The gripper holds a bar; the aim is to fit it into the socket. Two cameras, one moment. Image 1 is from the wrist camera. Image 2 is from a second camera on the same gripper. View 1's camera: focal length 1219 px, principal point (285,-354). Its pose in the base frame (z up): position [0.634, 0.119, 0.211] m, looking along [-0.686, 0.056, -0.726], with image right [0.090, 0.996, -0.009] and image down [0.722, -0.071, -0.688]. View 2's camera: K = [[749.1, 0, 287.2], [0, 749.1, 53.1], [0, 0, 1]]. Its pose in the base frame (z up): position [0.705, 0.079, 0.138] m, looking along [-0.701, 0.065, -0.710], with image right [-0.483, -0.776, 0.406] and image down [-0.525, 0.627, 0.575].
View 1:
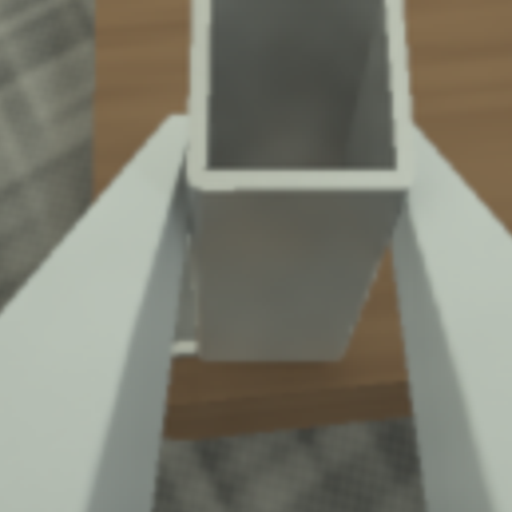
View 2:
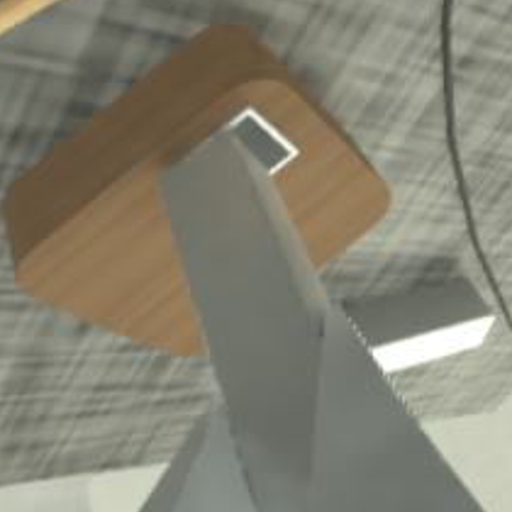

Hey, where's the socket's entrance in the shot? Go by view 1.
(233,256)
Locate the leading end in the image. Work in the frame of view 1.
(271,278)
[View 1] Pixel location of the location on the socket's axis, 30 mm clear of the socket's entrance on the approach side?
(224,178)
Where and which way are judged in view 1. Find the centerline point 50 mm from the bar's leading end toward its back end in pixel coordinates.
(287,162)
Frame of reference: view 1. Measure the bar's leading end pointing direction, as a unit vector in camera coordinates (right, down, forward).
[-0.04, 0.65, 0.76]
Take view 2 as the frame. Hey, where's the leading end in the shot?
(214,177)
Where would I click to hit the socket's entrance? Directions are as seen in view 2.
(237,161)
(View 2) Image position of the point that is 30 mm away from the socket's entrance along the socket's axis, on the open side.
(290,262)
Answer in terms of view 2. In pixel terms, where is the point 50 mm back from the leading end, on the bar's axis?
(291,376)
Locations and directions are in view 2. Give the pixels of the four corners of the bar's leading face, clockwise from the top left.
(153,179), (229,128), (272,175), (201,221)
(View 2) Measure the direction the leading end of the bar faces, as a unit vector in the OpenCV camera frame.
[-0.34, -0.57, 0.75]
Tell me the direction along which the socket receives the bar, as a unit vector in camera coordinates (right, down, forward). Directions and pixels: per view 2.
[-0.41, -0.58, 0.71]
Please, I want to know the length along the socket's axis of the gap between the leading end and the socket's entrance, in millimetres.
3 mm
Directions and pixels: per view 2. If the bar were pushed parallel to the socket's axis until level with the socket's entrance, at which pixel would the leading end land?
(210,167)
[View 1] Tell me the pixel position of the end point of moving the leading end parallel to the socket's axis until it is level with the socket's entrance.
(271,286)
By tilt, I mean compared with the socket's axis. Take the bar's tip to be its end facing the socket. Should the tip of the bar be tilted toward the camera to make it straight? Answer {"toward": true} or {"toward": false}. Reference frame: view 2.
{"toward": true}
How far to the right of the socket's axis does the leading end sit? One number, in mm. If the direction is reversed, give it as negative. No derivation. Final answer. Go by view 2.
-6
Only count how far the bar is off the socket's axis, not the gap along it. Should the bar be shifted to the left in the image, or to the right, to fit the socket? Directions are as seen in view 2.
It should be shifted to the right.
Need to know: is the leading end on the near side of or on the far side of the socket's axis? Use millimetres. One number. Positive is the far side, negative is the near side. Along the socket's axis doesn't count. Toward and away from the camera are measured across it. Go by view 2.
-3
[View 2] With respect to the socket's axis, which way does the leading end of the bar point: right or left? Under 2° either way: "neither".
Right
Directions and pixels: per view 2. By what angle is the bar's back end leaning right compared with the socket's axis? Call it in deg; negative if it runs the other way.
-4
